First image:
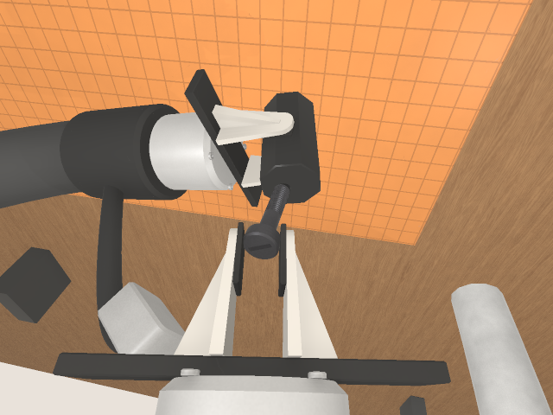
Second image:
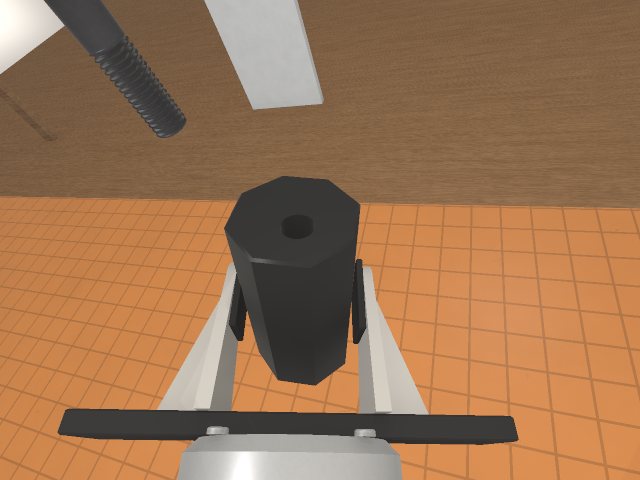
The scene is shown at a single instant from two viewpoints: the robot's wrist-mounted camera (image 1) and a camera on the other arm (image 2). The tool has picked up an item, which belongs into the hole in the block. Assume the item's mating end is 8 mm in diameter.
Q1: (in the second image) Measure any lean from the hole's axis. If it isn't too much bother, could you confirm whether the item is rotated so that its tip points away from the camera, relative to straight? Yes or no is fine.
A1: Yes

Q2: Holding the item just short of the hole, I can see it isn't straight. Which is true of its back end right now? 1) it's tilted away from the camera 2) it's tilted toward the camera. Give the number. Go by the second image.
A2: 2

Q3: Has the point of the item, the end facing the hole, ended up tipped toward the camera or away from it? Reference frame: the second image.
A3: Away from it

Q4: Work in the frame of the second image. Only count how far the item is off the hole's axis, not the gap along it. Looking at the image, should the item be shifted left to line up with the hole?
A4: No

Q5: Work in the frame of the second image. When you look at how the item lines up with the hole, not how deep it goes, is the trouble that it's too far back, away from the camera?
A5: Yes

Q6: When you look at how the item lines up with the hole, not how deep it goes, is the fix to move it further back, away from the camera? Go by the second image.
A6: No

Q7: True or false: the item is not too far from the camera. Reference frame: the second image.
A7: False

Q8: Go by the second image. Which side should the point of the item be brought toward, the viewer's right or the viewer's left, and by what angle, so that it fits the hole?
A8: The viewer's left, 18°

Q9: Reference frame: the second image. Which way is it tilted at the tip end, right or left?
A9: right

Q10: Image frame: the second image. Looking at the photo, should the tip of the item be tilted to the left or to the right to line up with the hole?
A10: To the left.
